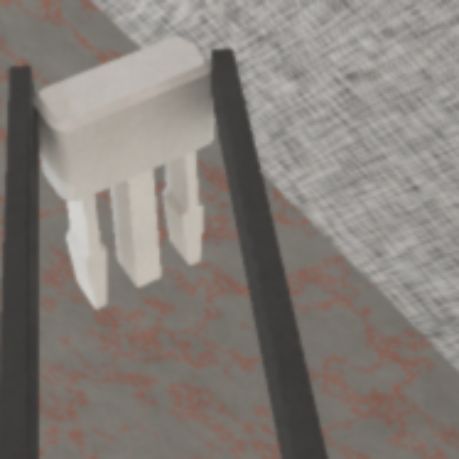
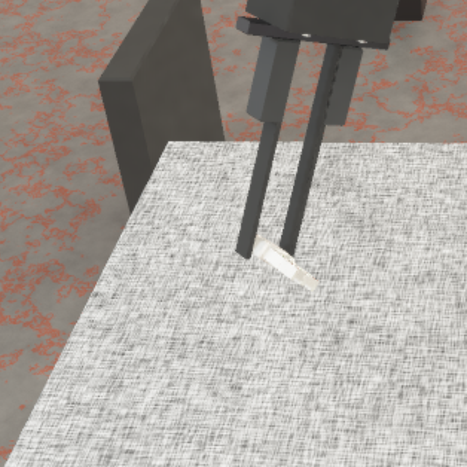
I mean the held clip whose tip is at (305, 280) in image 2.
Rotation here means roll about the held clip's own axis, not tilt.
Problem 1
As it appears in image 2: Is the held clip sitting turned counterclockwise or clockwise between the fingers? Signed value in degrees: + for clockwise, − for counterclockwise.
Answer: 25
